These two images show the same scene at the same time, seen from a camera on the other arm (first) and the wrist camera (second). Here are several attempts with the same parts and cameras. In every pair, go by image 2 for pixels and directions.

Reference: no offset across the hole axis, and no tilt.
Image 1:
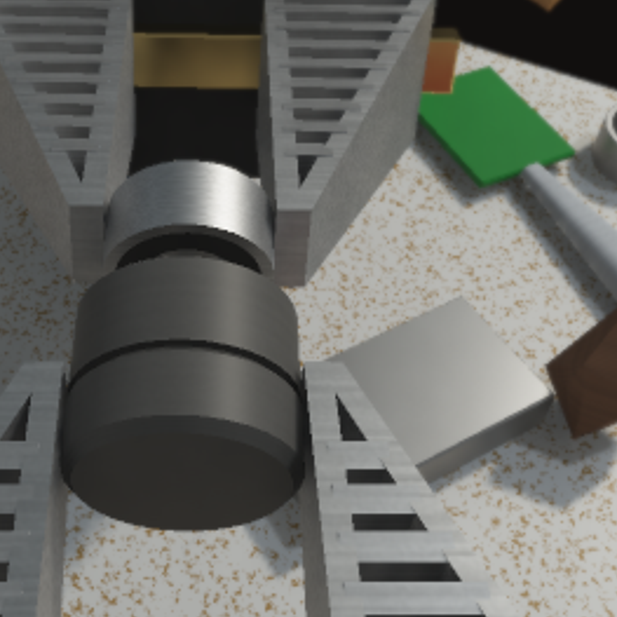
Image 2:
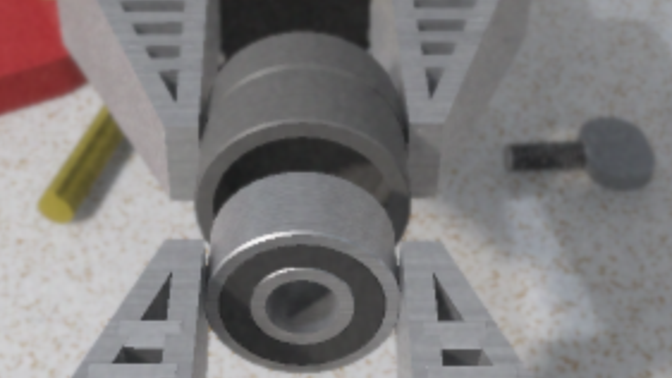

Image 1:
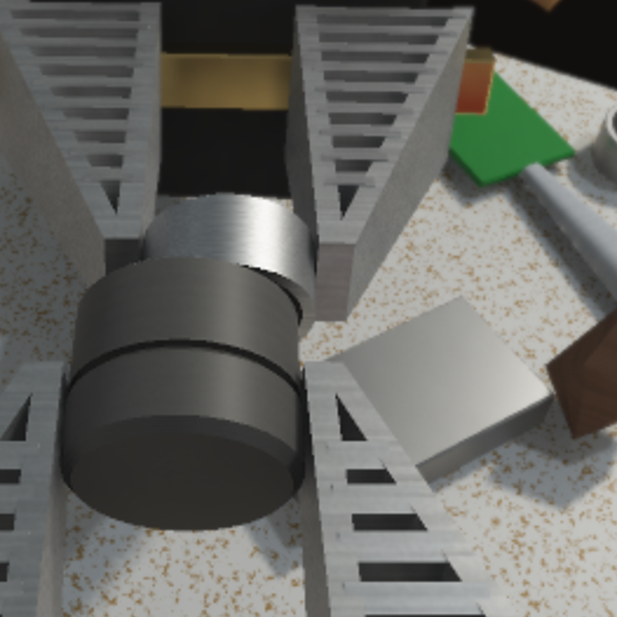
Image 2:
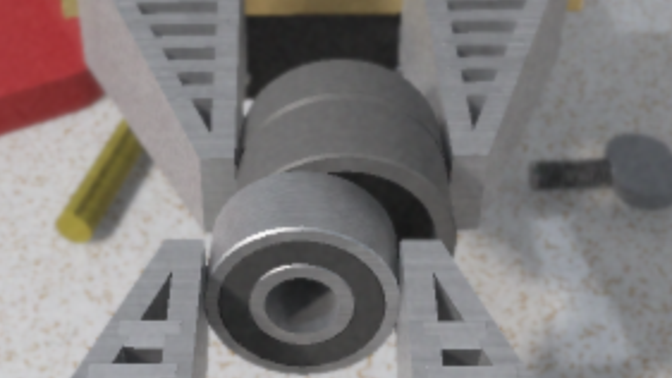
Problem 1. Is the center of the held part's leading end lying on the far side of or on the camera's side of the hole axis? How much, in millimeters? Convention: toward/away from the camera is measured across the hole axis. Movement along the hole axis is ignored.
1 mm to the camera's side

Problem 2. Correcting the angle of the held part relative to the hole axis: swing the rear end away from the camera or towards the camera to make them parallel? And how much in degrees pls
2° away

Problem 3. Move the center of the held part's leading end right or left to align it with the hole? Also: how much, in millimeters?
5 mm right
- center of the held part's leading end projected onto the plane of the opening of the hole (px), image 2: (303, 241)

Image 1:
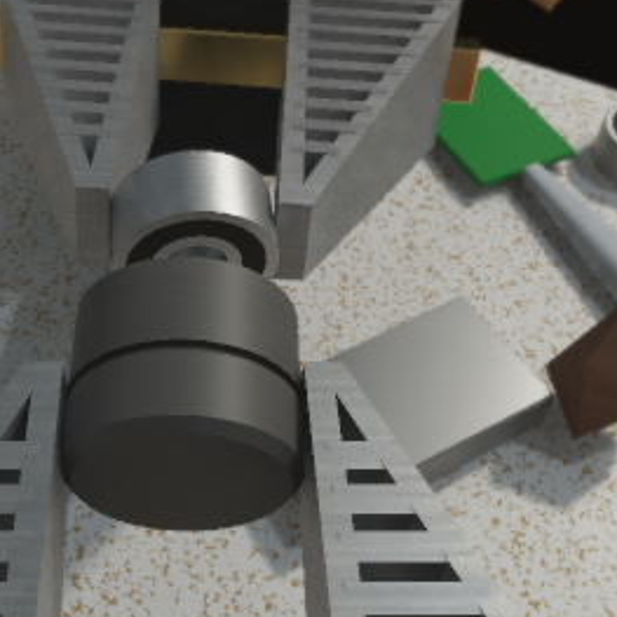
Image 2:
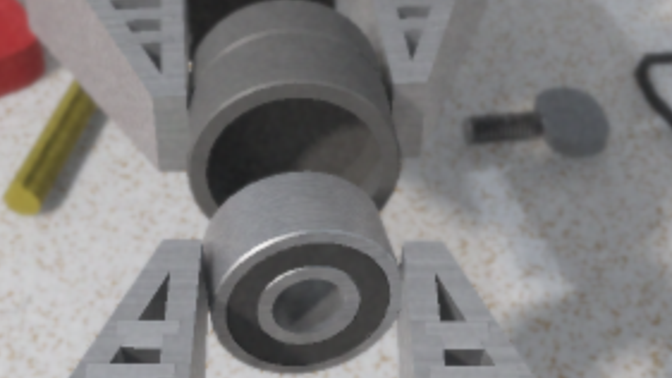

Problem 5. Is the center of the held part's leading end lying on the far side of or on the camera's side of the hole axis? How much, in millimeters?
3 mm to the far side

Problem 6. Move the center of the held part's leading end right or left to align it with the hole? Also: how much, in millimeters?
1 mm right
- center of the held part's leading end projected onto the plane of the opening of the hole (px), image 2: (287, 189)
